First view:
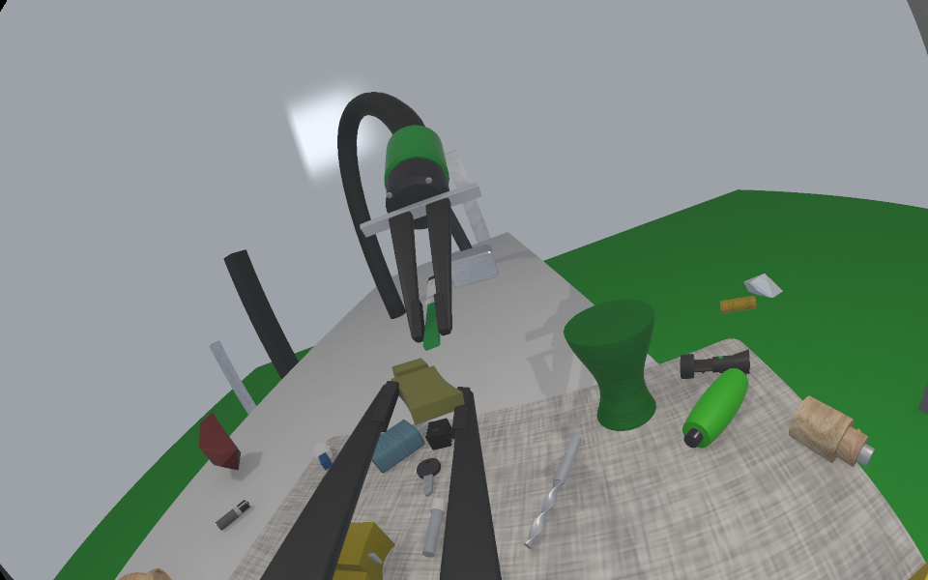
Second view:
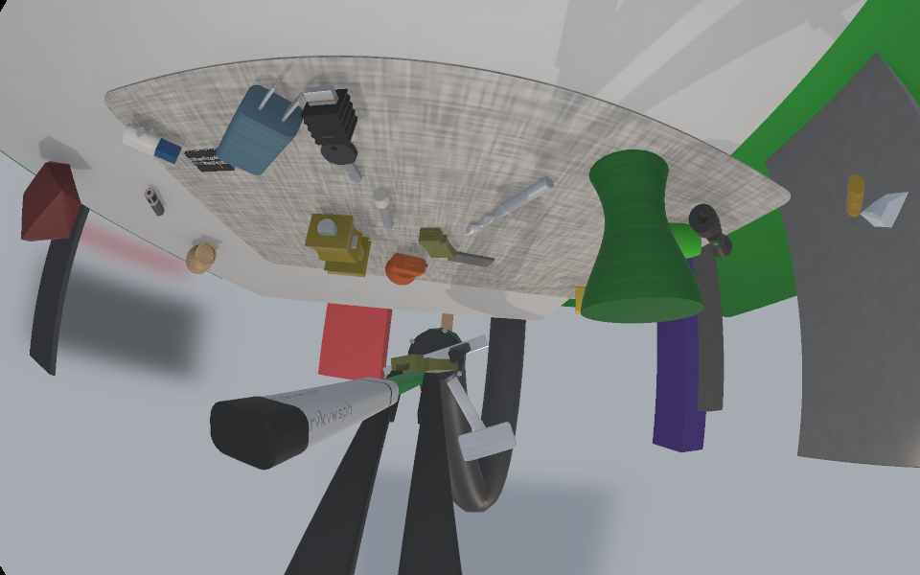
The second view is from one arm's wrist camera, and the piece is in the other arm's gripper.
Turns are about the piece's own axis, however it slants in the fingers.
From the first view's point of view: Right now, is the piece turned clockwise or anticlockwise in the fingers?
anticlockwise
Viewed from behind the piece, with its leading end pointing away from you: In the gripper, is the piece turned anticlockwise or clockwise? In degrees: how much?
anticlockwise, 13 degrees
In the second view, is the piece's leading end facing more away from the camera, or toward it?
toward
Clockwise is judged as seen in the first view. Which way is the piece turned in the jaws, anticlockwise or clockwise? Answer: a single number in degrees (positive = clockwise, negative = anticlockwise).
-13
